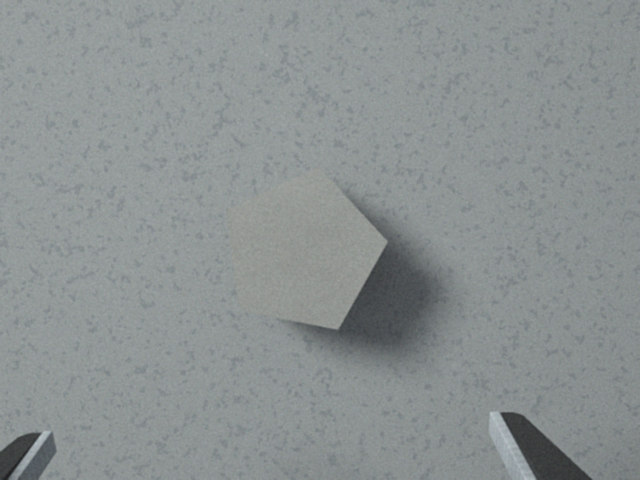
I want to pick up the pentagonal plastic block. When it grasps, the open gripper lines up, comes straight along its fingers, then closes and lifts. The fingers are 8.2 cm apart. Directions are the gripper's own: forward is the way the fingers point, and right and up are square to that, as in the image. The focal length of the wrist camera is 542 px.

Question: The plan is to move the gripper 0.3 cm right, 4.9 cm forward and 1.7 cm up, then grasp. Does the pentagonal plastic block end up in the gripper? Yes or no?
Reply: Yes

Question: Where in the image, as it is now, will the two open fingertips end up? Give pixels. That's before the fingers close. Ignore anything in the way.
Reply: (138, 264) and (445, 251)

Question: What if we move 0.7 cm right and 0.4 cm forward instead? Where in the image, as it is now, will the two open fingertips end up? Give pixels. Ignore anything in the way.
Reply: (98, 425) and (516, 407)

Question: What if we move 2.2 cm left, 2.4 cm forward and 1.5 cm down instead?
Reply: (21, 431) and (364, 416)

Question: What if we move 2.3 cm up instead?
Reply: (32, 332) and (495, 313)

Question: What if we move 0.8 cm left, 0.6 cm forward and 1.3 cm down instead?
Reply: (41, 477) and (438, 460)

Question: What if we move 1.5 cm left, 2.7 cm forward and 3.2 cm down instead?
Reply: (65, 479) and (388, 465)
